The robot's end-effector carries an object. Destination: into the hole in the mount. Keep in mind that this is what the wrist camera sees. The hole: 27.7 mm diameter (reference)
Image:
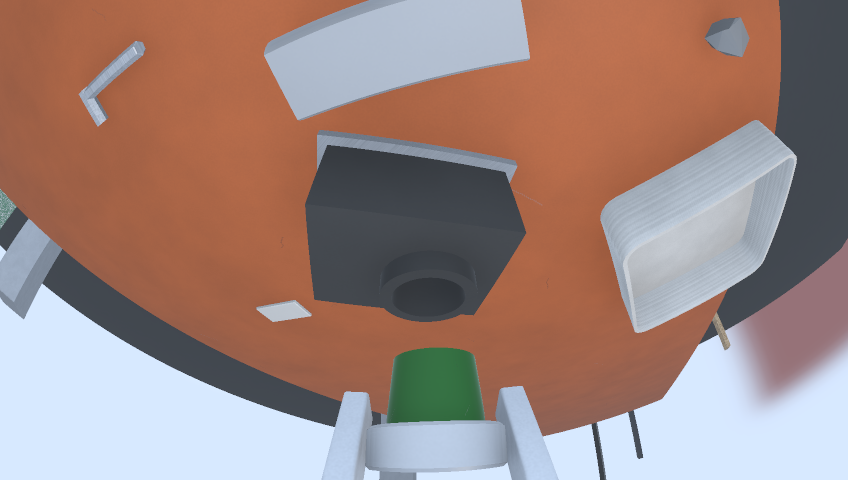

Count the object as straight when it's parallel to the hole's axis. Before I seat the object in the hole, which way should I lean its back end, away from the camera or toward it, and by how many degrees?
Toward the camera, by 3 degrees.
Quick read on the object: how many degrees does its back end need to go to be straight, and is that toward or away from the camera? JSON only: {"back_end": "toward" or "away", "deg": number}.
{"back_end": "toward", "deg": 3}
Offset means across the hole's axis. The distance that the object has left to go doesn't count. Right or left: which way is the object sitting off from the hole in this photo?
right
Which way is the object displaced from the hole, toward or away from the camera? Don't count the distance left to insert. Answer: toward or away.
toward
